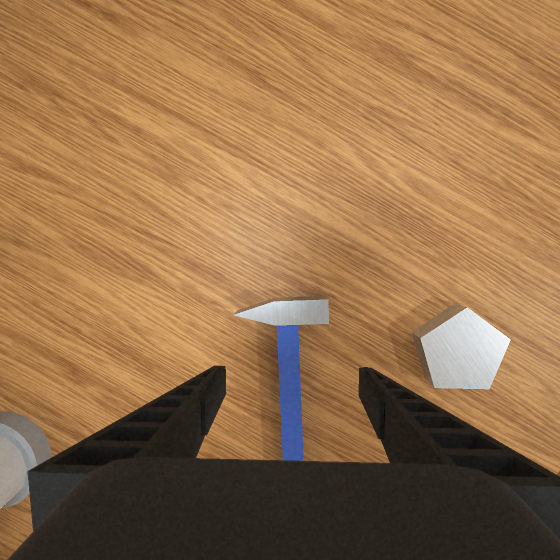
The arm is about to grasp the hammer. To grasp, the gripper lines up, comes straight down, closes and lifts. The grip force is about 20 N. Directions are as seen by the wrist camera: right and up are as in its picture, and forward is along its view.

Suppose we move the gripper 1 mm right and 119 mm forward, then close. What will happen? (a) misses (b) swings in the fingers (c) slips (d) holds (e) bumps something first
d
